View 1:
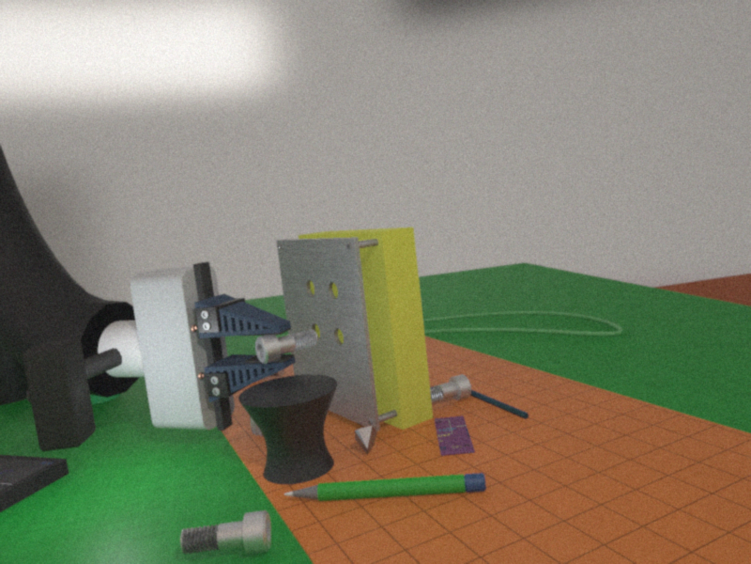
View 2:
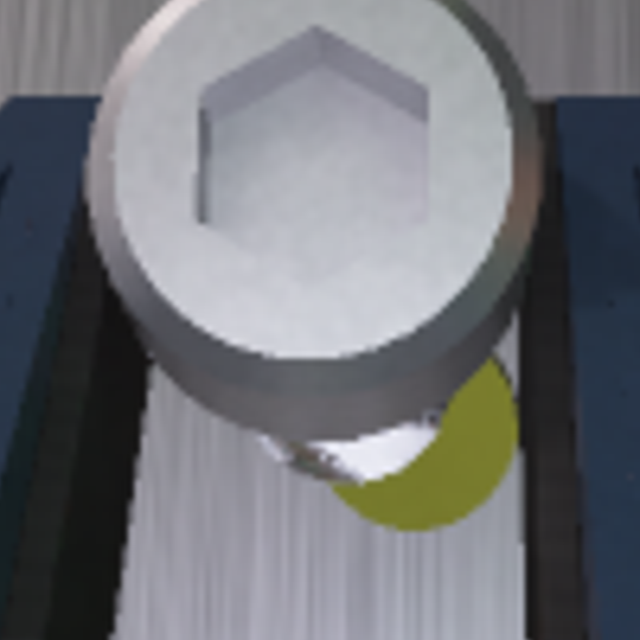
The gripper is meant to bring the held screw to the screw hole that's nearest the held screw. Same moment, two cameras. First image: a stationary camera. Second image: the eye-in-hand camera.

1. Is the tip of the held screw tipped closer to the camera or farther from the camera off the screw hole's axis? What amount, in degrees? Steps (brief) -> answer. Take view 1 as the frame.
Tip at (314, 337)
30 mm back along its center line: (275, 347)
If it were straight, that would be at (275, 347)
The difference has a component of 0.0 px closer to the camera
At about 0.59 px/mm, that's 0.0 / 0.59 = 0.0 mm
Its tail end leans asin(0.0 / 30) = 0° that way
Answer: 0°
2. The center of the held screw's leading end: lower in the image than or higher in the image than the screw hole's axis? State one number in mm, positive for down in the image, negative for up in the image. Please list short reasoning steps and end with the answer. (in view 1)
Tip at (314, 337), screw hole at (338, 336)
Gap along the axis ≈ 19.4 mm
Pushed straight in, it lands at (337, 331)
Its miss has a component of 5.2 px up in the image
Scale that way ≈ 1.39 px/mm
Offset = 5.2 / 1.39 = 3.7 mm
Answer: -3.7
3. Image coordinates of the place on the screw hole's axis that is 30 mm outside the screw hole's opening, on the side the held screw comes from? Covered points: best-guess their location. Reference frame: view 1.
(302, 346)
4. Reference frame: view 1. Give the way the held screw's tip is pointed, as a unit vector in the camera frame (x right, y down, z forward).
[0.81, -0.16, 0.56]
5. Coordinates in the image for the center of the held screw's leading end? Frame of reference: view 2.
(347, 371)
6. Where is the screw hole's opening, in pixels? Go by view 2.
(414, 419)
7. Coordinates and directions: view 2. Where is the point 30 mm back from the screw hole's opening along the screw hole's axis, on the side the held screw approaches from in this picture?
(412, 302)
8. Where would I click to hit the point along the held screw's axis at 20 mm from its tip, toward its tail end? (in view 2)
(333, 280)
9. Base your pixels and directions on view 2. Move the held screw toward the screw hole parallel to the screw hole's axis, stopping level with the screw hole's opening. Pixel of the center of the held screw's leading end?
(355, 440)
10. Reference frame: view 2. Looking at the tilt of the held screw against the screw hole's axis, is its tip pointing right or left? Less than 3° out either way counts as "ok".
ok
